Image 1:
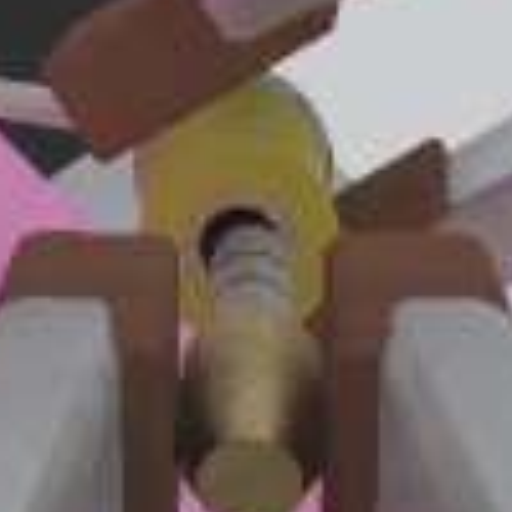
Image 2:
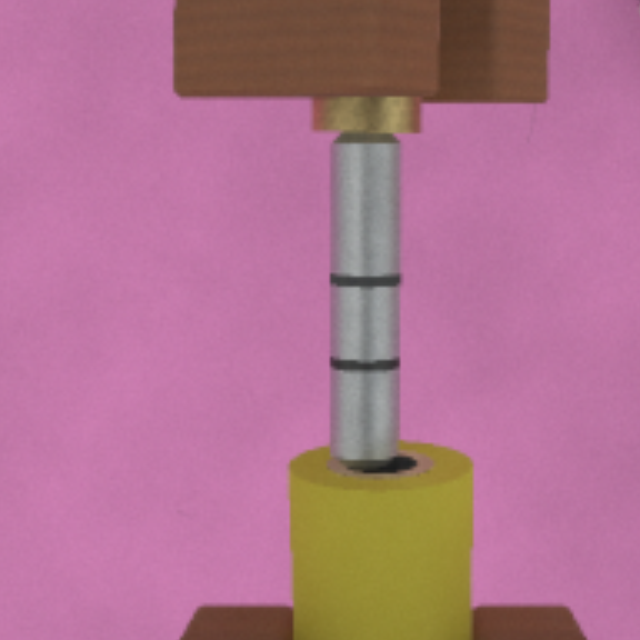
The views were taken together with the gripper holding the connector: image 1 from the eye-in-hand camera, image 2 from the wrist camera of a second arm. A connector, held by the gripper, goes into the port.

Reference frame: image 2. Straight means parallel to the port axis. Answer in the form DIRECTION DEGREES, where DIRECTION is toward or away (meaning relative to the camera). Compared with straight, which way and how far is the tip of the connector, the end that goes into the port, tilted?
toward 1.5
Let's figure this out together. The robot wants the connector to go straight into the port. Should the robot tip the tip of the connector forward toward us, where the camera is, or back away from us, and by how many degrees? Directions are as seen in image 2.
Back away from us, 1.5 degrees.
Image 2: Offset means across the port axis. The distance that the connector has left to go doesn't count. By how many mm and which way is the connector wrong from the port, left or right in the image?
1.5 mm left
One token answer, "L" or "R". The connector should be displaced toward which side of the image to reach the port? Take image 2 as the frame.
R
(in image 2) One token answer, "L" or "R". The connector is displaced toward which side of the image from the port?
L
